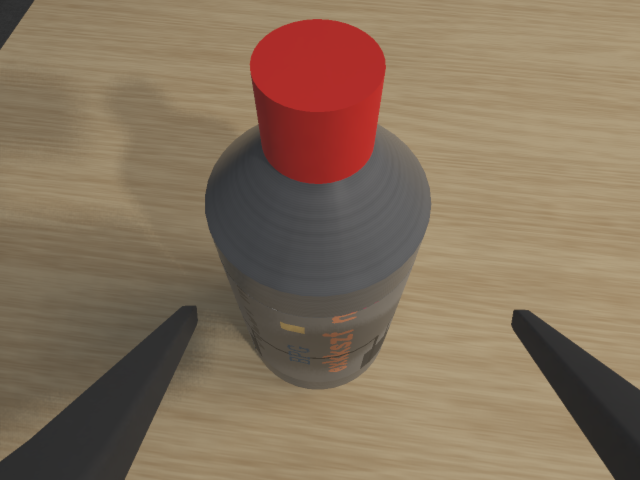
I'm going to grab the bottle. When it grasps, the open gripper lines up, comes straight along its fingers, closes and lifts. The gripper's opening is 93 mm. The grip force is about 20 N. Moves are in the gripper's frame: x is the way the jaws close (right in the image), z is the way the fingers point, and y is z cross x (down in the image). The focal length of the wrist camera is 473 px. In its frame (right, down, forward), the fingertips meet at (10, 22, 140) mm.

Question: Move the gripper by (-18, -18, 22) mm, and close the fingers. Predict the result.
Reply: It's held firmly, and lifts cleanly.

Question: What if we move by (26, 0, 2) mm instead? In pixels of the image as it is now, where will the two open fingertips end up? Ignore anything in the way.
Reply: (285, 311) and (596, 315)

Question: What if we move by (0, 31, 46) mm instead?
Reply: (230, 325) and (457, 328)
